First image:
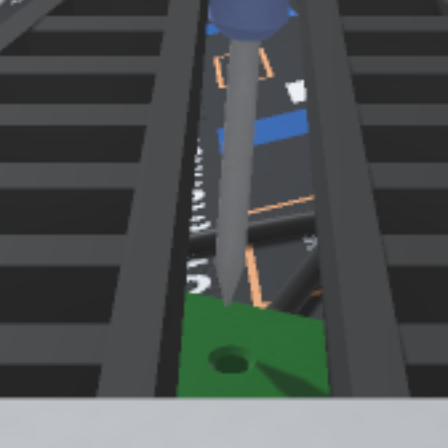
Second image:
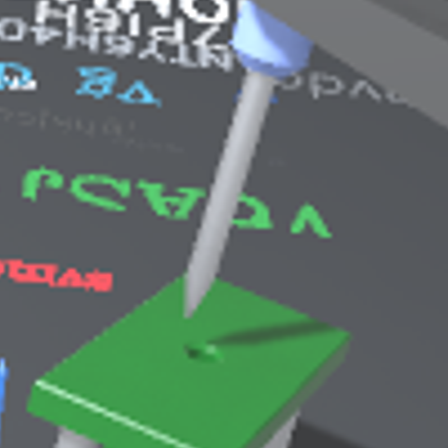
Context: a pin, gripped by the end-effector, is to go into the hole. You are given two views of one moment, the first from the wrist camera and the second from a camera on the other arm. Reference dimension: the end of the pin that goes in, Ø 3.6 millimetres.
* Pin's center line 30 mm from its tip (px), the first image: (243, 68)

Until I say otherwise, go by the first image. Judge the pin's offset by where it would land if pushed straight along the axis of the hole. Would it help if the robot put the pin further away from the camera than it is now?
No

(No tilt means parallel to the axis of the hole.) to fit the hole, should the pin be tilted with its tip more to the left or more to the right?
right

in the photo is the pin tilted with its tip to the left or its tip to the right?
left
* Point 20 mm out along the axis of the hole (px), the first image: (232, 197)
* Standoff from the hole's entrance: 4.8 mm
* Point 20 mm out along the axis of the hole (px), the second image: (243, 217)
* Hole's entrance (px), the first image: (231, 359)
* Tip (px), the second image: (187, 317)
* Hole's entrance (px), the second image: (203, 352)
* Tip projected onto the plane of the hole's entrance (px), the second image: (178, 348)

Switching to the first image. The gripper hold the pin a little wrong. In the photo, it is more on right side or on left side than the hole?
Left side

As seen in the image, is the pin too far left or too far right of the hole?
Too far left
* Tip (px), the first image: (226, 305)

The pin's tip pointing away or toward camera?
away

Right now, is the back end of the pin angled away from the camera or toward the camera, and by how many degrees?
Toward the camera, 2 degrees
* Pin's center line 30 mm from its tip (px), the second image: (253, 102)
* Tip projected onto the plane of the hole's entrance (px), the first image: (226, 343)
